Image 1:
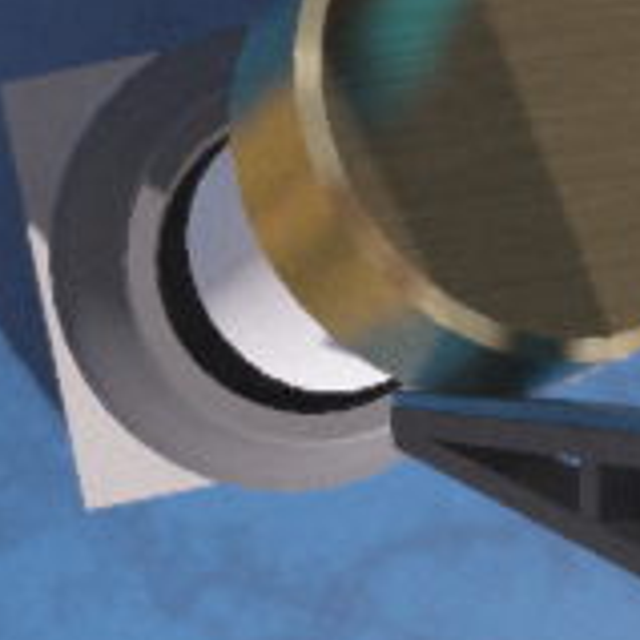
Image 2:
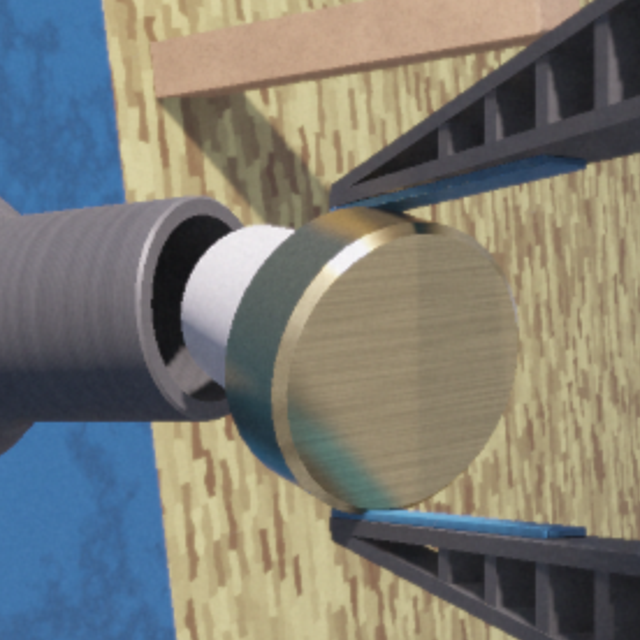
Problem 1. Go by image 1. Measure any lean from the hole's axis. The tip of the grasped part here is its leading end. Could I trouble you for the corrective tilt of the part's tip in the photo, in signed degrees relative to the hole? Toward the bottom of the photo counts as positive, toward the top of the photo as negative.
-17.1°

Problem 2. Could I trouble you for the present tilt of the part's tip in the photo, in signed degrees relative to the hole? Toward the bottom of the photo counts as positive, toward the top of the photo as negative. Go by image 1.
+17.1°

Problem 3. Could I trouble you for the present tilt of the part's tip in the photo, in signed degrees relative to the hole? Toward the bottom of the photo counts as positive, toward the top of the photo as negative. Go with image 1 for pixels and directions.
+17.1°

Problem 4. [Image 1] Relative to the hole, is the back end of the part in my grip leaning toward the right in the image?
Yes

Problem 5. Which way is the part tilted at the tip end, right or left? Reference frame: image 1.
Left

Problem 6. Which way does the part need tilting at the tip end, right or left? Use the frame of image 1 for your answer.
Right
